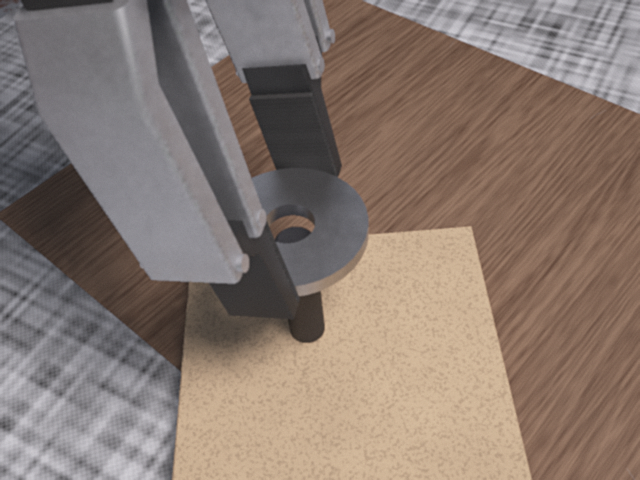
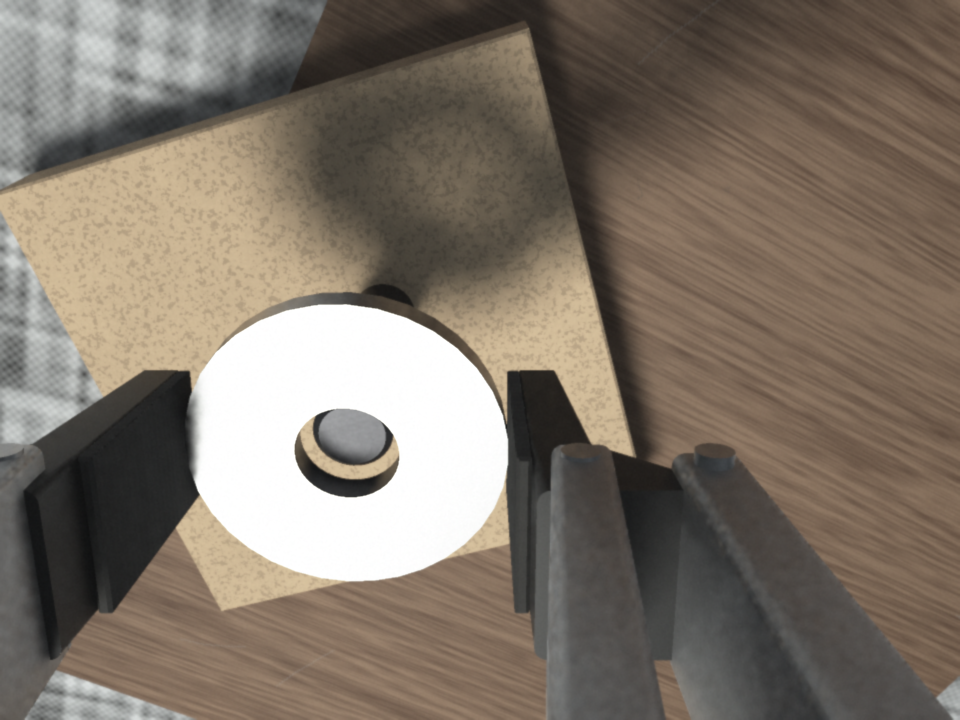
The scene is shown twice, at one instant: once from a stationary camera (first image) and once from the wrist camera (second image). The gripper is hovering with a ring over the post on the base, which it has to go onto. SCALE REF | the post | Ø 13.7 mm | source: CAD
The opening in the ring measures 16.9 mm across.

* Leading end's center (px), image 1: (290, 234)
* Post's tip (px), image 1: (294, 239)
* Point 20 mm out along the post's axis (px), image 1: (287, 197)
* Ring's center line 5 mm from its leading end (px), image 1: (289, 224)
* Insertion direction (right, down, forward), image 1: [0.08, 0.65, 0.76]
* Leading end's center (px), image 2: (351, 436)
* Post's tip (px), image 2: (352, 435)
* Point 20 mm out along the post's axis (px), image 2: (333, 506)
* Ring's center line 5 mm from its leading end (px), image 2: (347, 452)
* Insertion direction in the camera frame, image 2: [0.00, -0.44, 0.90]
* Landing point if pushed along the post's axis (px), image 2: (353, 430)
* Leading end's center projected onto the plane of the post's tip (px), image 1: (291, 238)

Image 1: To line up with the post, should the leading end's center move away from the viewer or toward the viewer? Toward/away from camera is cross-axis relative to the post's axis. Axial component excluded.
Toward

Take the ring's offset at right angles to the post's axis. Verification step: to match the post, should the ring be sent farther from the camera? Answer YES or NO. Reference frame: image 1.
NO

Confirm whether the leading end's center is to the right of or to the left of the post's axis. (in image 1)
Left

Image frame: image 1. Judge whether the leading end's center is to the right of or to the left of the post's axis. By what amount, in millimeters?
Left, 0.8 mm
